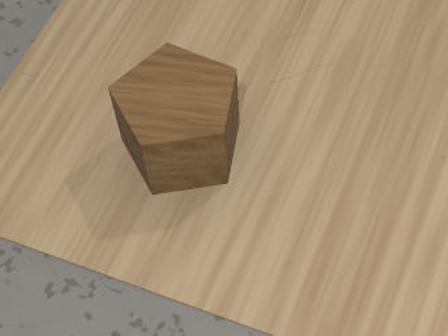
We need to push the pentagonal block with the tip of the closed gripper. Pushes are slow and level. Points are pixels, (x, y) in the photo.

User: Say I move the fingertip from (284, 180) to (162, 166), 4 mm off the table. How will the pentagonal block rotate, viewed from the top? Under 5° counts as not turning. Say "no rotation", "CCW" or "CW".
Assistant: CW
